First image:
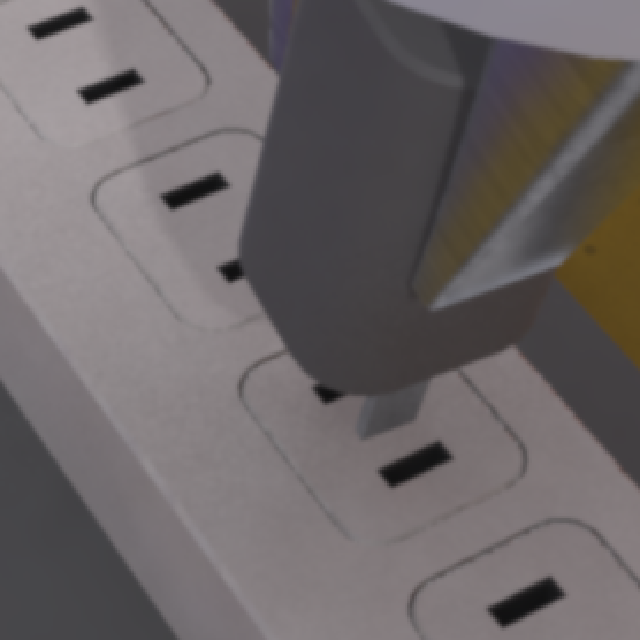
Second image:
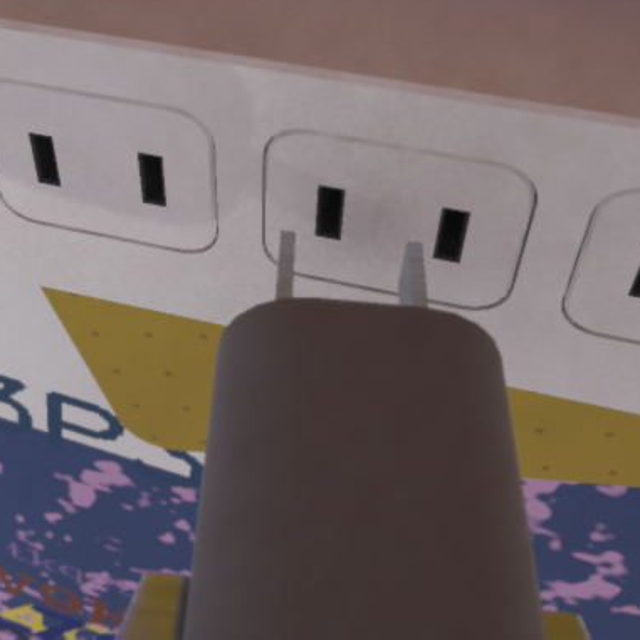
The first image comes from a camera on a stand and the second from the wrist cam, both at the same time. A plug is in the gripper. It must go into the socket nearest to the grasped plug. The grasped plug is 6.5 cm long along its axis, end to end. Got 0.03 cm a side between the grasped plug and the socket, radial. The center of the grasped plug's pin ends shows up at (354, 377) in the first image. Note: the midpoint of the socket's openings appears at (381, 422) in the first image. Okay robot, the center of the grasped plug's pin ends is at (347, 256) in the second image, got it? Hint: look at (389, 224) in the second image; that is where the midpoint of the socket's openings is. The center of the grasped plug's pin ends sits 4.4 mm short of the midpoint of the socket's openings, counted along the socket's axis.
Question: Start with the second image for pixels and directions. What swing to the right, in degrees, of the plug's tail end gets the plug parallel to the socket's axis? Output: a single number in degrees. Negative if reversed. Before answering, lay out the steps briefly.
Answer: Tip at (347, 256)
30 mm back along its center line: (350, 521)
If it were straight, that would be at (278, 519)
The difference has a component of 70.9 px to the right
At about 12.57 px/mm, that's 70.9 / 12.57 = 5.6 mm
Its tail end leans asin(5.6 / 30) = 11° that way, so its tip points to the left
Answer: -11
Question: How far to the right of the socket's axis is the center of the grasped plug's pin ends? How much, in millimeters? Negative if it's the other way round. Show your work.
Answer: Tip at (347, 256), socket at (389, 224)
Gap along the axis ≈ 4.4 mm
Pushed straight in, it lands at (355, 226)
Its miss has a component of 32.7 px to the left
Scale that way ≈ 9.63 px/mm
Offset = 32.7 / 9.63 = 3.4 mm
Answer: -3.4
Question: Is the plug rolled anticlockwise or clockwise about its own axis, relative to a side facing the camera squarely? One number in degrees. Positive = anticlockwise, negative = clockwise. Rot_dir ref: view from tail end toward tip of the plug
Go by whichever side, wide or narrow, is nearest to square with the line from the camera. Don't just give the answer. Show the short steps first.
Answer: Across its tip, its midline runs from (278, 250) to (417, 262)
Square to the camera, that would run from (278, 256) to (417, 255)
So it's rolled about 7° clockwise
Answer: -7
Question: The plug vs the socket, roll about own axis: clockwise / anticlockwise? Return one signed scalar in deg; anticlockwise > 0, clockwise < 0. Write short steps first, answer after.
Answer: Across its tip, its midline runs from (278, 250) to (417, 262)
Matched to the socket, that would run from (278, 252) to (417, 259)
So it's rolled about 3° clockwise
Answer: -3
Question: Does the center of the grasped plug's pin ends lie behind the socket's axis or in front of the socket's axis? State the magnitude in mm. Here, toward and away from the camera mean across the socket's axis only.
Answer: 1.5 mm behind
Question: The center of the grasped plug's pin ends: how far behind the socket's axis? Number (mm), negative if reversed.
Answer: 1.5
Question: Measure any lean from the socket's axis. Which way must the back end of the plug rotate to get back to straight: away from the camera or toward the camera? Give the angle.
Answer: Away from the camera, 4°
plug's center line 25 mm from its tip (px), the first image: (401, 236)
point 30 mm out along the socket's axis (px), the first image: (393, 219)
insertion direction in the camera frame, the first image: [-0.04, 0.71, 0.70]
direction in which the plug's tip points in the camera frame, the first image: [-0.19, 0.60, 0.78]
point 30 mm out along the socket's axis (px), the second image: (331, 475)
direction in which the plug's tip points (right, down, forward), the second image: [0.08, -0.65, 0.75]
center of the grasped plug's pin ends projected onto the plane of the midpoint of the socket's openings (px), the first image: (353, 404)
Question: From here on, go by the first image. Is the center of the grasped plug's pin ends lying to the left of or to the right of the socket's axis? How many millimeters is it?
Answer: 3.0 mm left
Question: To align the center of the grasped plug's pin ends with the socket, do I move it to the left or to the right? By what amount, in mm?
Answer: 3.0 mm right
